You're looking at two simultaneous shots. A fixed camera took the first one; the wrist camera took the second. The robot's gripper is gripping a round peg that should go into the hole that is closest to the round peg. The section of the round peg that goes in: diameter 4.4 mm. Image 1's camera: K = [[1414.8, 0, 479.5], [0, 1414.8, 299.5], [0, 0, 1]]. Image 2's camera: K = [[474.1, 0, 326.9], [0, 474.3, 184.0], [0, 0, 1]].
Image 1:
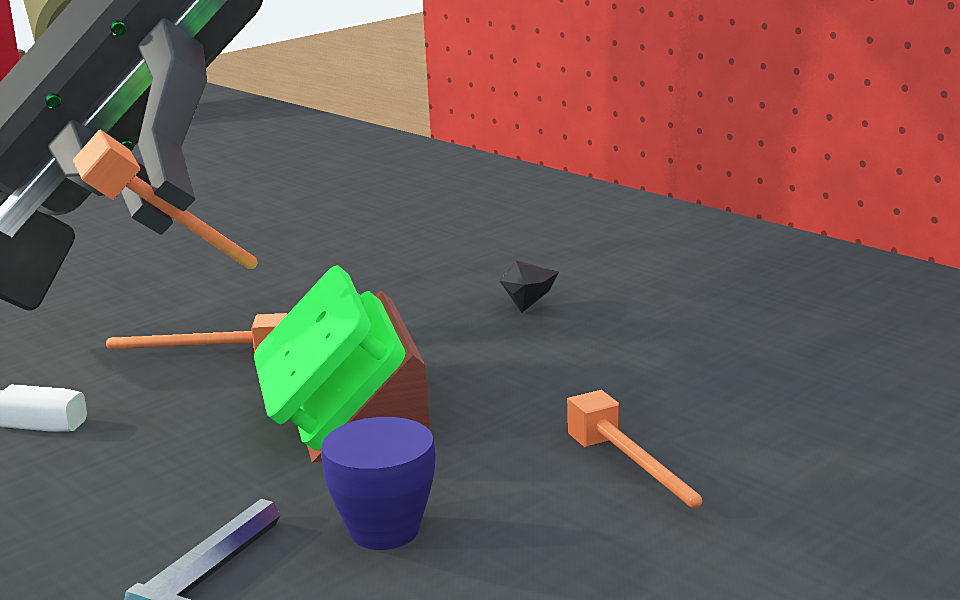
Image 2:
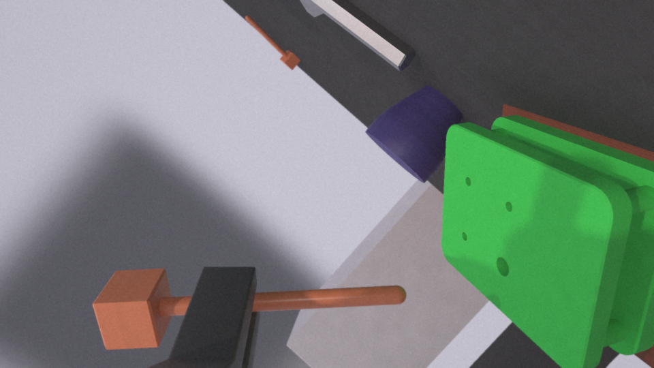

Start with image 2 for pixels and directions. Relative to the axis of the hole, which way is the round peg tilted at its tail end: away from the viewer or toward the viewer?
Away
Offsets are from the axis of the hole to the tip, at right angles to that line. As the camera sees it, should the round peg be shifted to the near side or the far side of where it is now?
the far side
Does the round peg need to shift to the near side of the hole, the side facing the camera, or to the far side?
far
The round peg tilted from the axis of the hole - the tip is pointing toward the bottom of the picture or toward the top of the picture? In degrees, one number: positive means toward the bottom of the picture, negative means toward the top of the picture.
11
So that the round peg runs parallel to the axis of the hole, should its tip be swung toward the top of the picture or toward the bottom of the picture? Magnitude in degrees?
11 degrees up
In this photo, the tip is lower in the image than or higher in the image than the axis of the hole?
Lower
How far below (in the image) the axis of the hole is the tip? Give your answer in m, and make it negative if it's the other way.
0.0007
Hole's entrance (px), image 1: (321, 316)
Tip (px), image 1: (255, 265)
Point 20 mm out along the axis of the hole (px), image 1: (275, 280)
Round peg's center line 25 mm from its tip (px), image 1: (199, 227)
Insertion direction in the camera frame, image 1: [0.69, 0.59, 0.41]
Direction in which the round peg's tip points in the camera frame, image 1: [0.60, 0.46, 0.66]
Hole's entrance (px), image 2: (502, 266)
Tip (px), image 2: (406, 294)
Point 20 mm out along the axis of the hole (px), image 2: (432, 284)
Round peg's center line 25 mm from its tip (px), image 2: (298, 299)
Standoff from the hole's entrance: 0.0279 m
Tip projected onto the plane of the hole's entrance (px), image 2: (507, 268)
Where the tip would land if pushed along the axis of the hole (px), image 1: (318, 316)
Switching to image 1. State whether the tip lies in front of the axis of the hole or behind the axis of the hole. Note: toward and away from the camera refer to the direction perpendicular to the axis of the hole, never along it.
Behind
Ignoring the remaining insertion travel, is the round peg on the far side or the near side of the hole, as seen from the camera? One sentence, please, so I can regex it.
It is on the far side.
